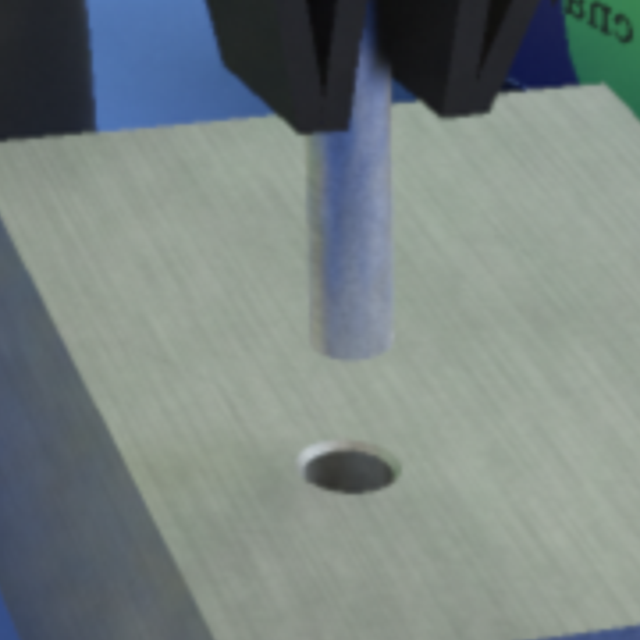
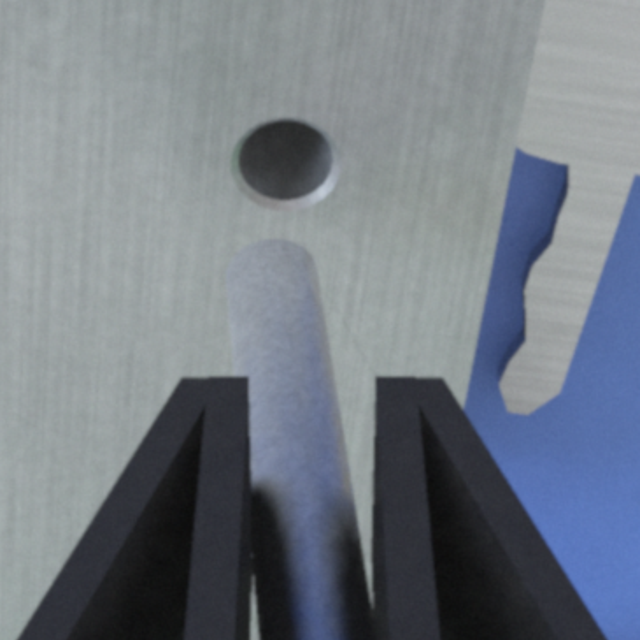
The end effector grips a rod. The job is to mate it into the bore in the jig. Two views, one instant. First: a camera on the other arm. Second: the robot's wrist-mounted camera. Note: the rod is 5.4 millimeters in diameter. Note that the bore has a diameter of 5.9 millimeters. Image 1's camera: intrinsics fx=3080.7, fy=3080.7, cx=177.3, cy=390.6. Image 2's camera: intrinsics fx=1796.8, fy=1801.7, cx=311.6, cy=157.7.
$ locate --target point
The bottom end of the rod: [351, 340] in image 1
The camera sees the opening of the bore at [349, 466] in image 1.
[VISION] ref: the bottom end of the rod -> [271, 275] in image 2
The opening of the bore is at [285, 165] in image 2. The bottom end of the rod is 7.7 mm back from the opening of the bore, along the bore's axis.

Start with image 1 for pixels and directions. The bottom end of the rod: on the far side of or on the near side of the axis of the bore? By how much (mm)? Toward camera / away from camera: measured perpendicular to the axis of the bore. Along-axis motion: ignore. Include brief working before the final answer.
Image 1: tip at [351, 340], bore at [349, 466]
Image 2: tip at [271, 275], bore at [285, 165]
Let g be the gap along the axis, d the offset away from image 1's camera, and s the offset to the right in image 1
s ≈ -0.3 mm
In image 1 it looks 8.2 mm out along the axis: 0.86 g + 0.51 d = 8.2
In image 2 it looks -1.1 mm across the axis (right is positive): -0.47 d - 0.88 s = -1.1
Solving: g = 7.8 mm, d = 2.9 mm
So: Far side, 2.9 mm
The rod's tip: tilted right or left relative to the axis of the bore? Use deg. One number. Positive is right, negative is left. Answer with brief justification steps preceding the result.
Tip at [351, 340]
10 mm back along its center line: [349, 200]
If it were straight, that would be at [359, 200]
The difference has a component of 10.3 px left
At about 15.88 px/mm, that's 10.3 / 15.88 = 0.6 mm
Its rear end leans asin(0.6 / 10) = 3° that way, so its tip points right
So: +3
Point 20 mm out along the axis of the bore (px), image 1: [364, 188]
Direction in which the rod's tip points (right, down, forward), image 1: [0.04, 0.87, 0.49]
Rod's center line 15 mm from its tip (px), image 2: [294, 451]
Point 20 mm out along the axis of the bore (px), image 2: [294, 371]
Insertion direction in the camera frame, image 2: [-0.04, -0.54, 0.84]
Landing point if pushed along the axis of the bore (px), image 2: [269, 202]
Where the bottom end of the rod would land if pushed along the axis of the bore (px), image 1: [345, 443]
